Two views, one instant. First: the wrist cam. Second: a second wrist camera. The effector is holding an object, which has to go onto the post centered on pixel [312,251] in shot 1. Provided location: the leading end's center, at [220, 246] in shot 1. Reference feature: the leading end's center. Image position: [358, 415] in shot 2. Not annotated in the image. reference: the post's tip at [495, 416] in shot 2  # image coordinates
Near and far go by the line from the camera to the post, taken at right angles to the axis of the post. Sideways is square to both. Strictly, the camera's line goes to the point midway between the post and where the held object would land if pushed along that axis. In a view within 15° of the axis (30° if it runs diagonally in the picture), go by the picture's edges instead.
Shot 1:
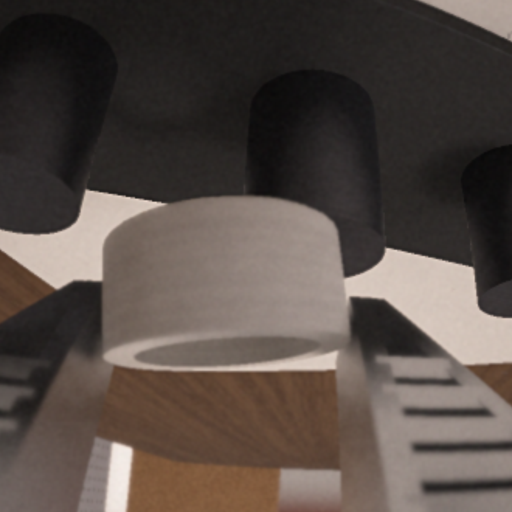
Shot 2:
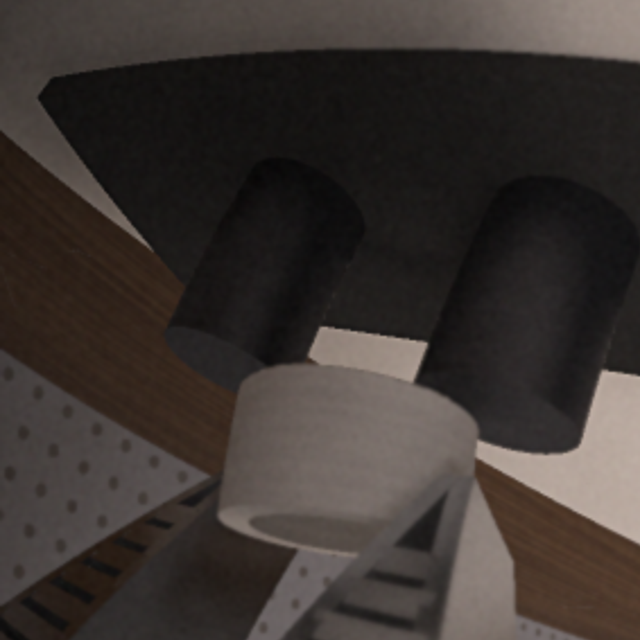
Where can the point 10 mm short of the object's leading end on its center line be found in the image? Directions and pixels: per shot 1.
[225, 323]
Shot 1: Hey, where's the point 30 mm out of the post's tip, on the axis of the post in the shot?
[306, 461]
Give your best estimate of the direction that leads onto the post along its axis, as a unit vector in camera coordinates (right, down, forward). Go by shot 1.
[0.07, -0.92, 0.39]
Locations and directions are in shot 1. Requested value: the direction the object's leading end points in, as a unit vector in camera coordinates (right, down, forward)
[-0.07, -0.96, 0.27]
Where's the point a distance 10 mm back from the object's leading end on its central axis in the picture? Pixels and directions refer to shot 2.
[346, 503]
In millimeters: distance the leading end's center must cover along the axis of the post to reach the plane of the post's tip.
5 mm
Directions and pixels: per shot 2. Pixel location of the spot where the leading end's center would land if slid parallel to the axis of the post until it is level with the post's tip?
[372, 375]
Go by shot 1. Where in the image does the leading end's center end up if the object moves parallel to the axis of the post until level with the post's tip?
[223, 212]
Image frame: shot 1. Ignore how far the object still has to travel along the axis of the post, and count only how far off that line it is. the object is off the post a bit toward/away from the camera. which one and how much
toward, 10 mm
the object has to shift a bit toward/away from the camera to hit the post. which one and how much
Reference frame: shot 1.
away, 10 mm
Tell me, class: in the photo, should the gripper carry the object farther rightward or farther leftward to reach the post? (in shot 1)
It should carry it farther rightward.
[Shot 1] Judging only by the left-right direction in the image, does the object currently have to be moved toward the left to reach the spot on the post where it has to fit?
No
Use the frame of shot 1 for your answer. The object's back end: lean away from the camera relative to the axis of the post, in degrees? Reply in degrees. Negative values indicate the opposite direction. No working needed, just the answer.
7
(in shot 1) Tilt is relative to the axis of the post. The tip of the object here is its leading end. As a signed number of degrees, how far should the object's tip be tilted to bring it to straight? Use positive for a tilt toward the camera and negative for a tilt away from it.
-7°
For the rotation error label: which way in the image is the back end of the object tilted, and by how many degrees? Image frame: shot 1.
Right, 8°
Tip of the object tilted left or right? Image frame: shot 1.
Left
